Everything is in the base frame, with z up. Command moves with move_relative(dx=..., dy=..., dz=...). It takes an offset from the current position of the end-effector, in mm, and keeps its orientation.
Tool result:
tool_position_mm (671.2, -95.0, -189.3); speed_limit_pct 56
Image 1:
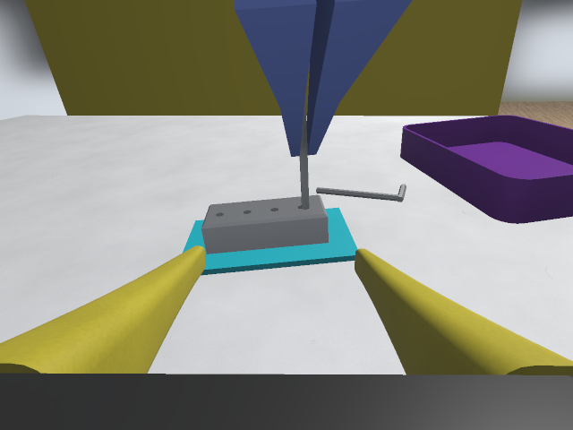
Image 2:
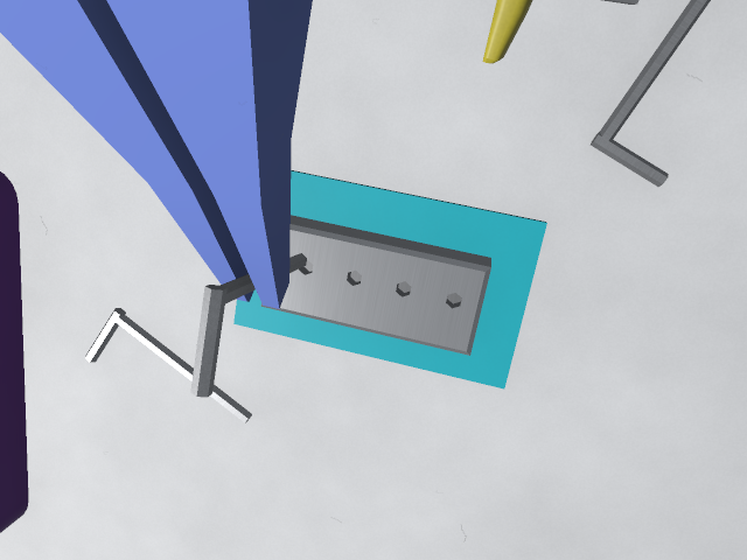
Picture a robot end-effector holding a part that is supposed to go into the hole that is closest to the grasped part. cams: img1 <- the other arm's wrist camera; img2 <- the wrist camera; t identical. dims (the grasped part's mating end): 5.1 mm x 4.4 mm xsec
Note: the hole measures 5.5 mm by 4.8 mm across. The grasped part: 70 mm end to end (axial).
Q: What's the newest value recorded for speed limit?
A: 56%
